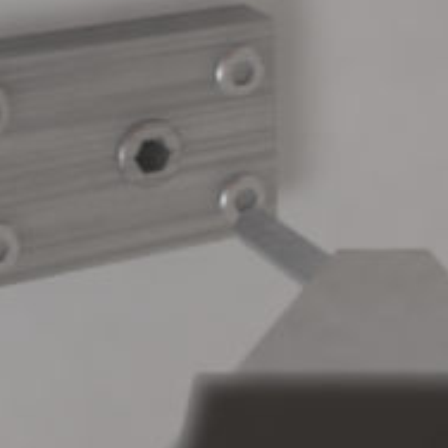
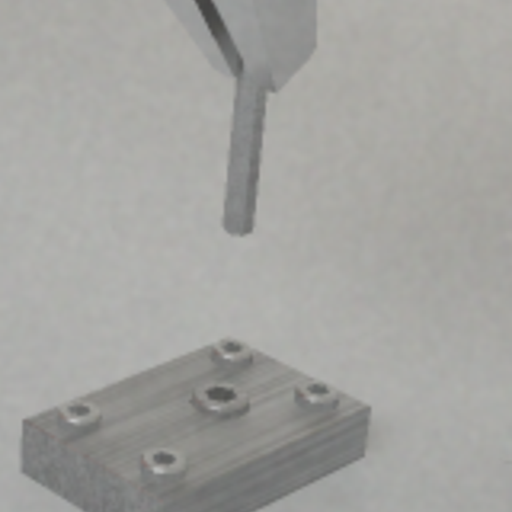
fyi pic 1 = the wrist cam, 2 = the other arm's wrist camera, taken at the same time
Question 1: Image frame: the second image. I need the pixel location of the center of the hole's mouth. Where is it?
(221,394)
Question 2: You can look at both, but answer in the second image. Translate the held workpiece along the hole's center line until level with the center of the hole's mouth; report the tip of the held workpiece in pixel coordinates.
(221,394)
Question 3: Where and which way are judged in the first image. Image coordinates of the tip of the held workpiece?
(249,224)
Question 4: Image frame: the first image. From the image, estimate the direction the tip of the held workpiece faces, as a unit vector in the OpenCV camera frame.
[-0.51, -0.25, 0.82]
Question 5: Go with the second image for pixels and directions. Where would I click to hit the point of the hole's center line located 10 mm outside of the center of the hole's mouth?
(227,331)
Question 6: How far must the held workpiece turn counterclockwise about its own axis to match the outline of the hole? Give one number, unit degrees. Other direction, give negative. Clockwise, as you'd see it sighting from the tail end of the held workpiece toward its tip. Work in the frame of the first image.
0
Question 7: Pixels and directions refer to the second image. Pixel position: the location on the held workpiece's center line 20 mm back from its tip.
(251,91)
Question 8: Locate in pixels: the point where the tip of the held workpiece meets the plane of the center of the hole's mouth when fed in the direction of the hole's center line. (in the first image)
(152,155)
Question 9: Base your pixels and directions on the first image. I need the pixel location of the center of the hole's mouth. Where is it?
(152,155)
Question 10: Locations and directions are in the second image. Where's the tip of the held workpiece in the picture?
(237,231)
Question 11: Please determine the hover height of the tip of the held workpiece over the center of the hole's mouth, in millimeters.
25.2 mm
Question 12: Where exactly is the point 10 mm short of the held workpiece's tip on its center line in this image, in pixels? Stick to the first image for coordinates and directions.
(294,255)
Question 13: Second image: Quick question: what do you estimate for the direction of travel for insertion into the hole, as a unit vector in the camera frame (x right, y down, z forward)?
[-0.03, 0.92, 0.39]
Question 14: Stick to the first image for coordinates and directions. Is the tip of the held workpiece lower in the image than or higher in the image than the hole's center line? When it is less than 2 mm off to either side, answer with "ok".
ok
